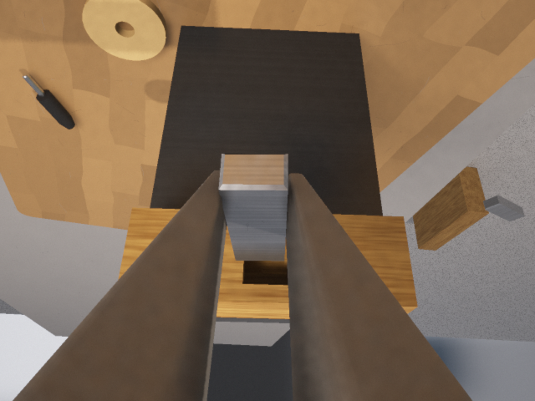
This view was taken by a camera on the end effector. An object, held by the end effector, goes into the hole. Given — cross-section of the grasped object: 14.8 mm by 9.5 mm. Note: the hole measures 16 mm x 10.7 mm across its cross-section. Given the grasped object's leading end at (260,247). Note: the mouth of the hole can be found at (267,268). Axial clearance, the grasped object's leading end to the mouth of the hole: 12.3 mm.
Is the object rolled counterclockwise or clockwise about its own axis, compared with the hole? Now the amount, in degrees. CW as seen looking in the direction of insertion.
0°
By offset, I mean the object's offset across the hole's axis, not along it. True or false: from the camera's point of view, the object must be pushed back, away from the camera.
False
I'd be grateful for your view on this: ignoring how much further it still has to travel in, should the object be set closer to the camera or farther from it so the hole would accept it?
closer
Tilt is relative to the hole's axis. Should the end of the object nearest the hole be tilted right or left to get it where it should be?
left
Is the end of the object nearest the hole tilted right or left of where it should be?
right
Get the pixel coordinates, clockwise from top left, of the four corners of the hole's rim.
(243,253), (291,254), (291,285), (242,283)
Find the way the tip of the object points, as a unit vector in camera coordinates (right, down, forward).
[0.02, 0.48, 0.88]
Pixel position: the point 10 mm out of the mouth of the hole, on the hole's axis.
(268,258)
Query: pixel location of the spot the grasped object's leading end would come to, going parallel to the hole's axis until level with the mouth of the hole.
(259,261)
